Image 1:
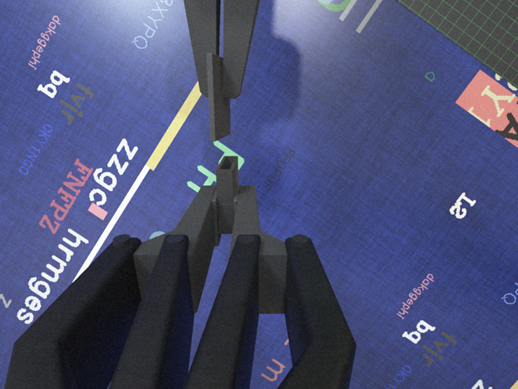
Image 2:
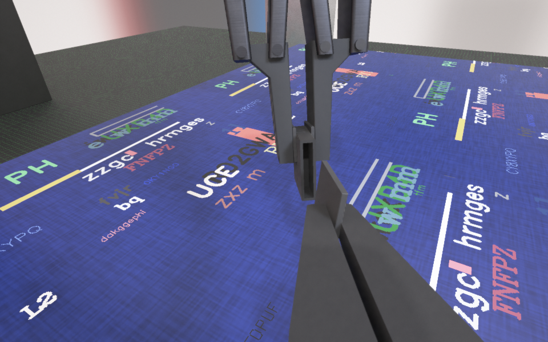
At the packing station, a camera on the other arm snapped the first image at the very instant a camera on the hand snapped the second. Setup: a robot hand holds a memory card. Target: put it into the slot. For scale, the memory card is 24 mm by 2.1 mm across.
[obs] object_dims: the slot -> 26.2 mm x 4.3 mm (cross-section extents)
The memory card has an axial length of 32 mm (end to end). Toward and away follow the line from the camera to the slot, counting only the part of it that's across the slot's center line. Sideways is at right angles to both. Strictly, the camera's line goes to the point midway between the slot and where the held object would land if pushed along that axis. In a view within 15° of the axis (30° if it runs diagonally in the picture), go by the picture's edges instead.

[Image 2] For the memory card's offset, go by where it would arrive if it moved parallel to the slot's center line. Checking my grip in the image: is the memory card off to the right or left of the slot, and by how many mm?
Right, 1.3 mm
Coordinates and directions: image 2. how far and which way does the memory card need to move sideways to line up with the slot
1.3 mm left
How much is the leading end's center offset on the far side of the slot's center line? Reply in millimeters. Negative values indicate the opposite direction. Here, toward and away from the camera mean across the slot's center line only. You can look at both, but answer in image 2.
4.5
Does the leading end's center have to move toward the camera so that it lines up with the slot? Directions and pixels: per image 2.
yes
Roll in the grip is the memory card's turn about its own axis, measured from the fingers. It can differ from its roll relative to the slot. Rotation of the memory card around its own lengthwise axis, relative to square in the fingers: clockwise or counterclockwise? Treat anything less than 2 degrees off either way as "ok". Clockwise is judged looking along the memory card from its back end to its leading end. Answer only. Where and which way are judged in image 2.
clockwise
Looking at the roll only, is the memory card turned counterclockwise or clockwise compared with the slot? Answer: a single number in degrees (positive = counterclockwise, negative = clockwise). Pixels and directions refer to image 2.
-10
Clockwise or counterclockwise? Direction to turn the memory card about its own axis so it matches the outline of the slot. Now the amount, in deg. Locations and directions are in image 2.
counterclockwise, 10 degrees
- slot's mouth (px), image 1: [228, 162]
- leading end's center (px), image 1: [221, 137]
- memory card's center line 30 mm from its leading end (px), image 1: [219, 62]
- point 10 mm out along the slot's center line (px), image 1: [227, 138]
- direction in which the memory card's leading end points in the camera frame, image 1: [-0.01, 0.95, 0.32]
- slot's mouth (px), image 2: [308, 171]
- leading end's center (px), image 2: [319, 187]
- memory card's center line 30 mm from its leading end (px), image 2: [336, 223]
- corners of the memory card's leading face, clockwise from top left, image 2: [321, 160], [326, 160], [317, 213], [312, 212]
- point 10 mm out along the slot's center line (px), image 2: [312, 179]
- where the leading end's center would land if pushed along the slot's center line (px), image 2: [315, 178]
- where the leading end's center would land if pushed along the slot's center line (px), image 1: [222, 160]
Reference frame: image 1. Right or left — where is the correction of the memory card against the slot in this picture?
Right
